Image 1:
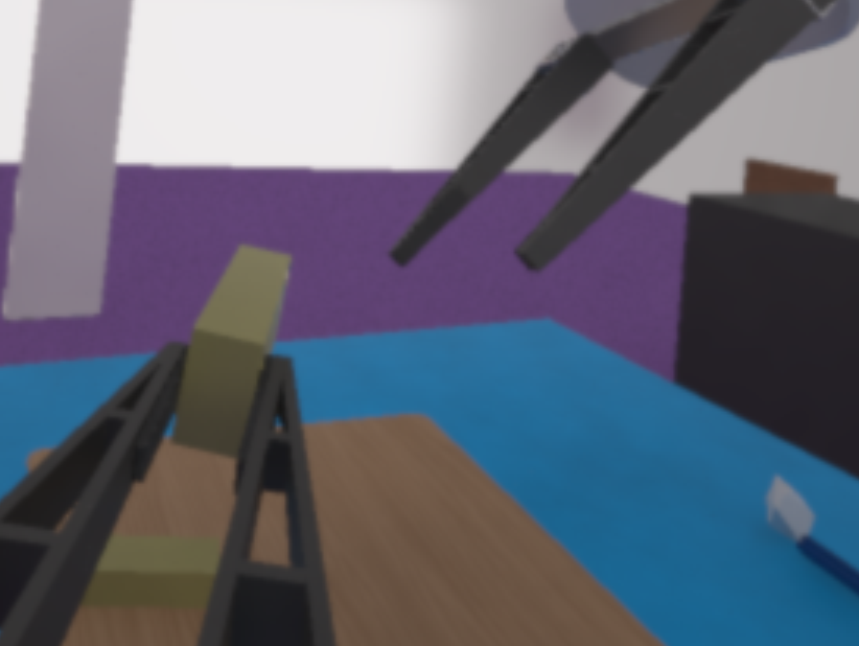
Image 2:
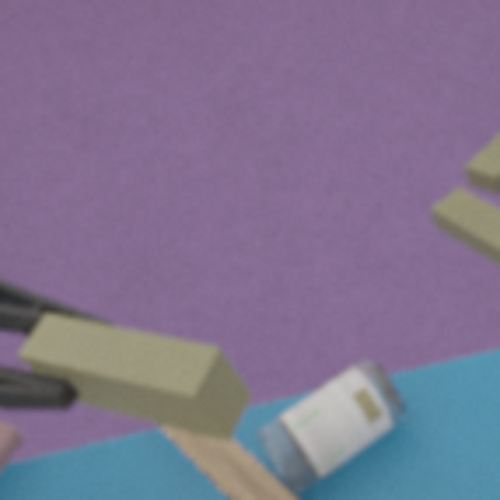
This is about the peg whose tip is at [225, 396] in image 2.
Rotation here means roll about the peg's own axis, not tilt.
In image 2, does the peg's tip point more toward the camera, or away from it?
toward
